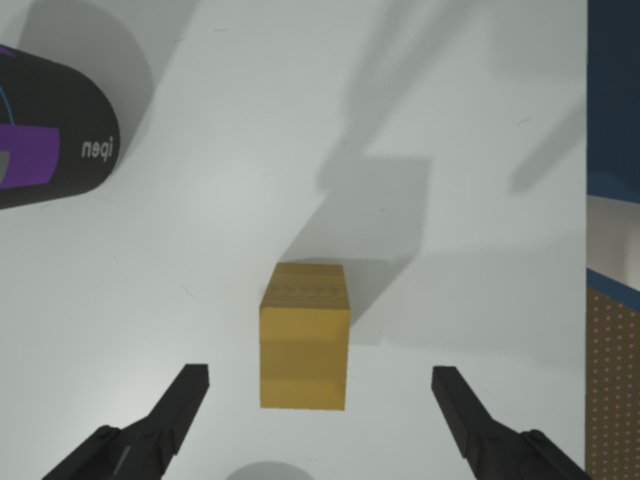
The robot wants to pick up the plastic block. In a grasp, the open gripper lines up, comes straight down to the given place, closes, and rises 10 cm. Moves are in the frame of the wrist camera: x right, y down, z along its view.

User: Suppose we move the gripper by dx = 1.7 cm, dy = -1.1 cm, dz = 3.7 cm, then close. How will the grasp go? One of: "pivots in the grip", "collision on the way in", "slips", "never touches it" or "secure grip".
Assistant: secure grip

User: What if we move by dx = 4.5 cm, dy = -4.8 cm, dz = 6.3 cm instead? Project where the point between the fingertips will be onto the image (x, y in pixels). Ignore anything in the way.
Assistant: [392, 260]

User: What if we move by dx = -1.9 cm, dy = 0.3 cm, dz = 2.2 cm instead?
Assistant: [283, 366]
